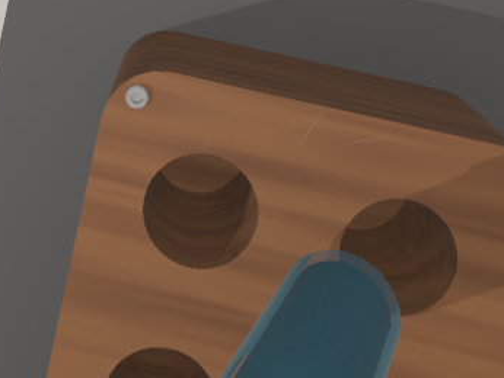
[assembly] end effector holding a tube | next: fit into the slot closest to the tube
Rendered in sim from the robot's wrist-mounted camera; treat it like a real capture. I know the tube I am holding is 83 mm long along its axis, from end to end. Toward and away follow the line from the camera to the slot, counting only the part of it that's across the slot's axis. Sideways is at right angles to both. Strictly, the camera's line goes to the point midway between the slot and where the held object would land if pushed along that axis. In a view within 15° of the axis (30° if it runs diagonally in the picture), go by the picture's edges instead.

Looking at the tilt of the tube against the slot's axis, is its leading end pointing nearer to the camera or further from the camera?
further
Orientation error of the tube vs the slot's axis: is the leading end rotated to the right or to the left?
right
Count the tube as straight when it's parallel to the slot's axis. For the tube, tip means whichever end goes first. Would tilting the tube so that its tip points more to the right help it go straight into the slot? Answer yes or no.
no
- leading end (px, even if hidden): (341, 307)
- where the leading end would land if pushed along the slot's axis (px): (330, 276)
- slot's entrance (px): (398, 256)
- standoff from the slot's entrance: 11.2 mm
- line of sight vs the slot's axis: 25.9 deg
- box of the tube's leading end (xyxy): [289, 253, 395, 362]
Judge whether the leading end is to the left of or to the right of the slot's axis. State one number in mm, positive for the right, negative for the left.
-12.2
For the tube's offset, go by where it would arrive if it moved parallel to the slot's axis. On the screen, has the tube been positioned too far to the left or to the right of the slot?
It has been positioned too far to the left.
